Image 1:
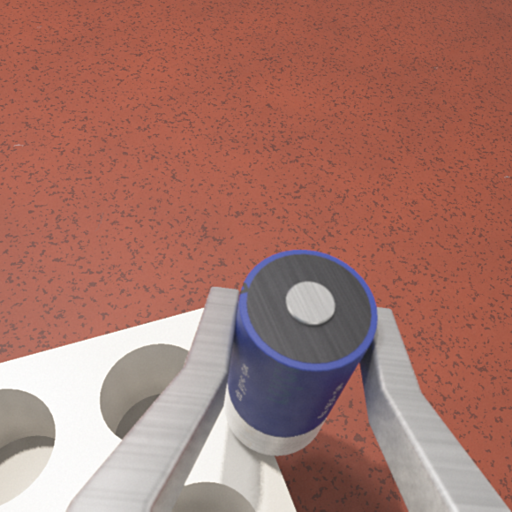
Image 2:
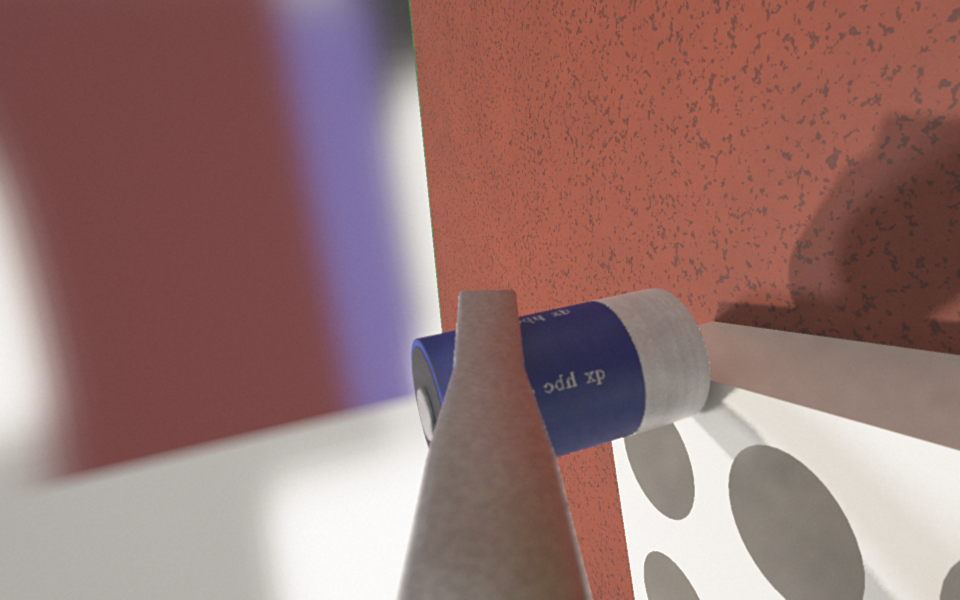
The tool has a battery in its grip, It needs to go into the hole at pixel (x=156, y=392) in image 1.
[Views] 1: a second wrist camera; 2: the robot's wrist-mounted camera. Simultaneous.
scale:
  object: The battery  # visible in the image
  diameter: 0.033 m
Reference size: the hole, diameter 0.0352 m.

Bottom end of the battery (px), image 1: (275, 403)
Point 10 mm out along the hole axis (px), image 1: (155, 378)
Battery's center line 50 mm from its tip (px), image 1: (301, 327)
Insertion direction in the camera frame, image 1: [-0.16, 0.63, 0.76]
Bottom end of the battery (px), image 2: (666, 352)
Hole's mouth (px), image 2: (655, 456)
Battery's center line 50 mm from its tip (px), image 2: (476, 401)
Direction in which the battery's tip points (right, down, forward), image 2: [0.94, -0.19, 0.30]
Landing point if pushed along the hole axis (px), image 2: (677, 349)
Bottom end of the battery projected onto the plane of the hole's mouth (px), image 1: (273, 407)
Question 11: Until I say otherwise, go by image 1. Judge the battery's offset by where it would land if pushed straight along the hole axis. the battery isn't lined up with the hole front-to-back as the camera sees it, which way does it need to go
back, away from the camera
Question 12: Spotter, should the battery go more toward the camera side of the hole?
No
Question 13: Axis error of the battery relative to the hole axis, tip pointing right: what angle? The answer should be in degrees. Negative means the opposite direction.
0
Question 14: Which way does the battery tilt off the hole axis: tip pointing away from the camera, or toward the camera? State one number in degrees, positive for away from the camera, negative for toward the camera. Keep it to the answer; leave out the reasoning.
1
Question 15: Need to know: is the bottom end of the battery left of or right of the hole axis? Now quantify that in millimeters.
Right, 38.3 mm
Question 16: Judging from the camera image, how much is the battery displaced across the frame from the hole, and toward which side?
38.3 mm toward the right
